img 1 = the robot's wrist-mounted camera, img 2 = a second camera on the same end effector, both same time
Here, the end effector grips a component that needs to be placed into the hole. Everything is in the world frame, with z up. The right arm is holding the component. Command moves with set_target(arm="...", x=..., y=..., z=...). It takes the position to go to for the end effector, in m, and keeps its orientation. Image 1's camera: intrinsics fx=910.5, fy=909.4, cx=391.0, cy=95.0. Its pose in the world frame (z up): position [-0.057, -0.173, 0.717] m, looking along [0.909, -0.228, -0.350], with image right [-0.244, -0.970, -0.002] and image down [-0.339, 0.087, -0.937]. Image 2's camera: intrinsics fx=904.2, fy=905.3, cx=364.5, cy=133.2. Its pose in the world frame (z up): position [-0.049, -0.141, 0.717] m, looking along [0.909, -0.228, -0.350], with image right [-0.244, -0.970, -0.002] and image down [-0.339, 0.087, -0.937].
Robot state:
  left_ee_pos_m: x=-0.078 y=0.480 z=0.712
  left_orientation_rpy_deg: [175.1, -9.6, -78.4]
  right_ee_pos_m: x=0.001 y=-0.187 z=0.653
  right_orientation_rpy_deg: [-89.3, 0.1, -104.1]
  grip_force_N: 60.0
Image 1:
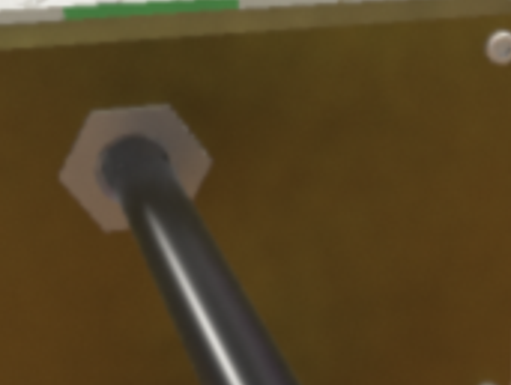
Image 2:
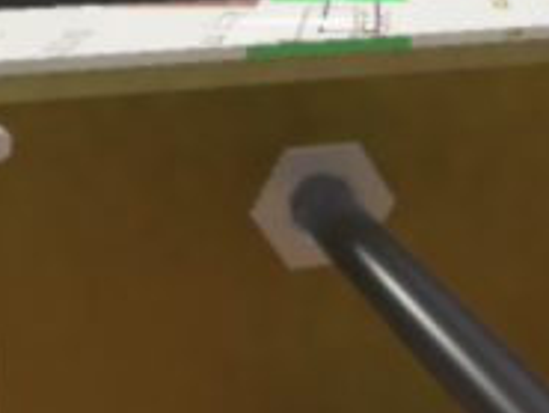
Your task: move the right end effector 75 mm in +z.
set_target(arm="right", x=0.001, y=-0.187, z=0.728)

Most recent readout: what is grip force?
60.0 N
